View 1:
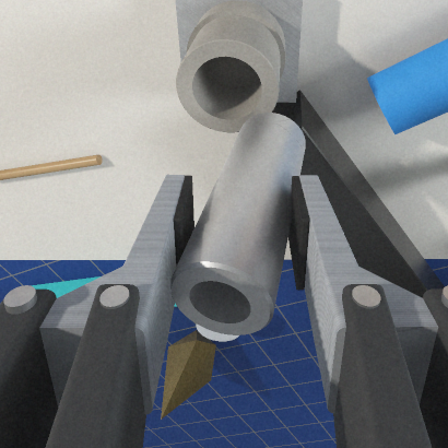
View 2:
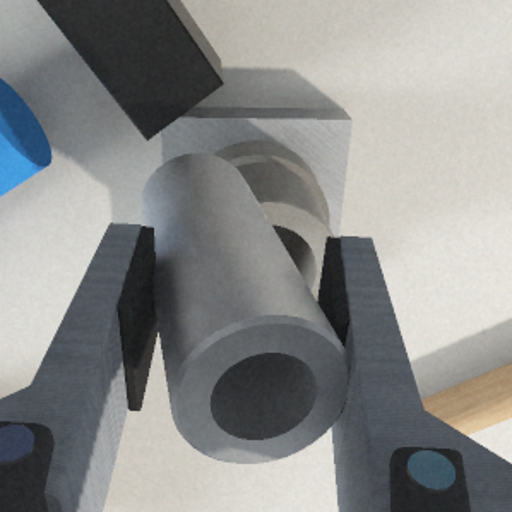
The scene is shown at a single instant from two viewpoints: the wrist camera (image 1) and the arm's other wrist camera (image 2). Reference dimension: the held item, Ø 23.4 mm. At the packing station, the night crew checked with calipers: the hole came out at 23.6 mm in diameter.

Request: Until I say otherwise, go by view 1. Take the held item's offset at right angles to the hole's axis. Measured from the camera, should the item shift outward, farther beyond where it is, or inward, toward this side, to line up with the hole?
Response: Inward
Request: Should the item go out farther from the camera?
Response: No
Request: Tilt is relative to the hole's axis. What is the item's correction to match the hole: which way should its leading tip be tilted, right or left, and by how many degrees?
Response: Left, 8 degrees
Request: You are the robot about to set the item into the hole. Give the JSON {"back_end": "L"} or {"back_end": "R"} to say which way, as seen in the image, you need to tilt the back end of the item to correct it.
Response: {"back_end": "R"}
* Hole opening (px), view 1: (227, 89)
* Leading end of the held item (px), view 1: (271, 142)
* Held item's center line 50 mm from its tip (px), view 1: (235, 253)
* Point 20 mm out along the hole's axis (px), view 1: (218, 119)
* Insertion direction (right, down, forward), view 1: [0.08, -0.51, 0.86]
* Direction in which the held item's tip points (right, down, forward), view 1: [0.22, -0.49, 0.84]
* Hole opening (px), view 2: (265, 272)
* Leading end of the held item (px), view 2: (196, 208)
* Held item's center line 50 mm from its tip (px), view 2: (242, 337)
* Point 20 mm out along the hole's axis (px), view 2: (273, 317)
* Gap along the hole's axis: 4.7 mm
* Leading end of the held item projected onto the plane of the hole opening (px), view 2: (196, 200)
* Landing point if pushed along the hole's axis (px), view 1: (272, 134)
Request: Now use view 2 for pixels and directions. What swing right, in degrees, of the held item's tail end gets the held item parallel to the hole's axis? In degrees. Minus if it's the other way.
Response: -8
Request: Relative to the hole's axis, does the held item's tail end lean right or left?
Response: Right
